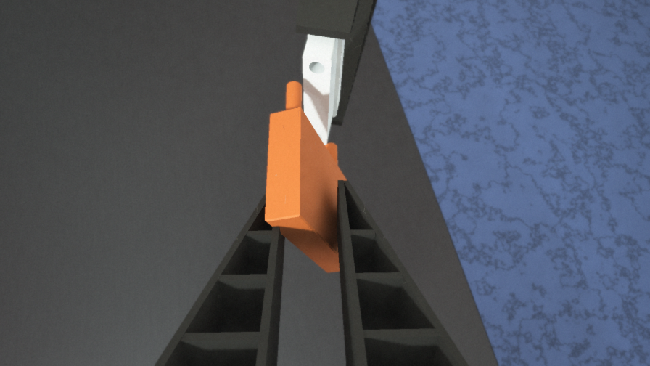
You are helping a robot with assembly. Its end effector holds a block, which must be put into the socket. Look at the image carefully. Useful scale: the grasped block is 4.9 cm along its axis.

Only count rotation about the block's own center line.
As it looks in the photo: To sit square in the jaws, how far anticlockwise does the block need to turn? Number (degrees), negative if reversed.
-20.6
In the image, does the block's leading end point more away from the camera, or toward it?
away
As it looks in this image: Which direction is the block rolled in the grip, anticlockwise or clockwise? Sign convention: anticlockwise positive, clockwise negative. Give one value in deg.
20.6
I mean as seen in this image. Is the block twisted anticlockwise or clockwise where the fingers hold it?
anticlockwise
